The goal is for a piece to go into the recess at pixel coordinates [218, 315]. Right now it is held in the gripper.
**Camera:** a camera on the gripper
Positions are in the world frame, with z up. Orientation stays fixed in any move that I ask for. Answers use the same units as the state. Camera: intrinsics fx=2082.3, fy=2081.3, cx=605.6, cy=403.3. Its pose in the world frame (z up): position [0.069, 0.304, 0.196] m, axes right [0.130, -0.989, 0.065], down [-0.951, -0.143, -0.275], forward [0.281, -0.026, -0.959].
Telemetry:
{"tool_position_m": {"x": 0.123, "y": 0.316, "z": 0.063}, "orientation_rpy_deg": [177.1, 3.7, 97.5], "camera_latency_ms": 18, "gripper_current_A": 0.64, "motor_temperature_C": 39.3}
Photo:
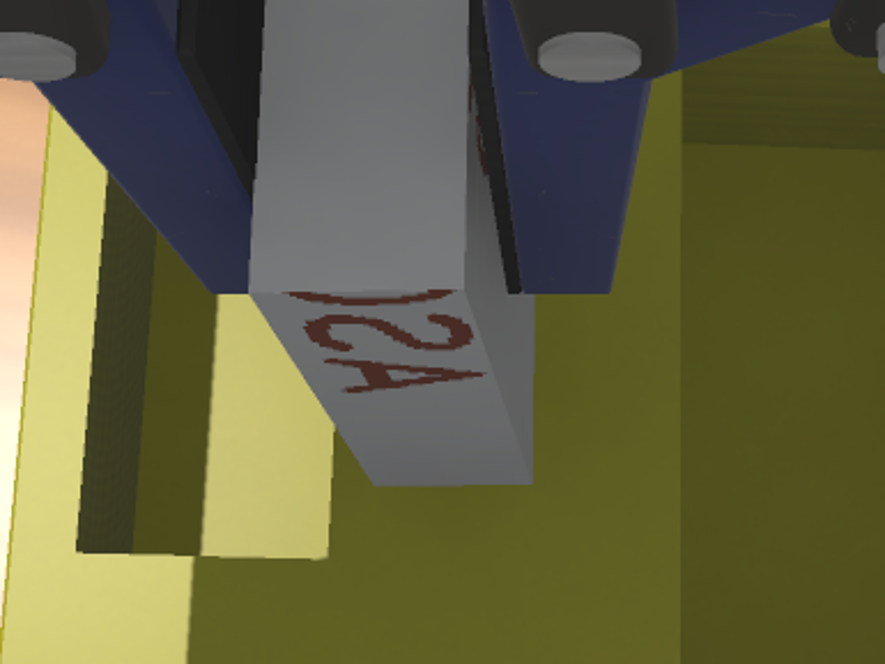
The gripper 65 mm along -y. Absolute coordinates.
{"x": 0.123, "y": 0.251, "z": 0.063}
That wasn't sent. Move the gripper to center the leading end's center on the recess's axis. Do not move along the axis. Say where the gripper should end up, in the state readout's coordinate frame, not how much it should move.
{"x": 0.119, "y": 0.335, "z": 0.063}
